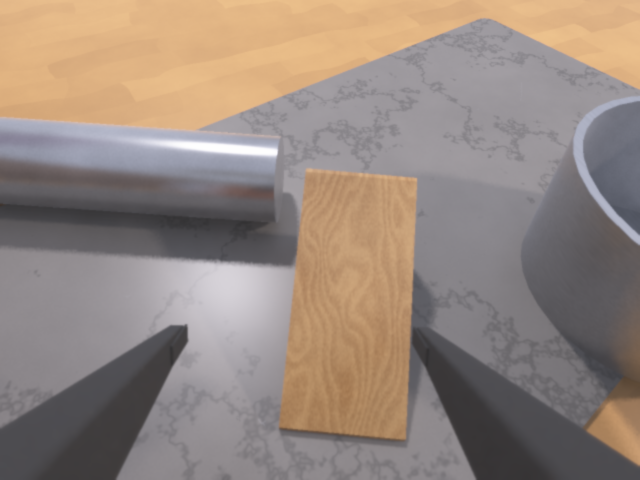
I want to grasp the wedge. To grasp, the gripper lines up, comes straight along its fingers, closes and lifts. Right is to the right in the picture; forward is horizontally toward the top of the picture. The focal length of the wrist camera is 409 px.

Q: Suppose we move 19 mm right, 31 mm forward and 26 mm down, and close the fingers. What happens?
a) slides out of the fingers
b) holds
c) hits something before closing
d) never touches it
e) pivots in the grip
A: b

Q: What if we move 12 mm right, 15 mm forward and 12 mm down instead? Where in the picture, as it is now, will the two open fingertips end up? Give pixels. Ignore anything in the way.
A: (239, 308) and (432, 310)
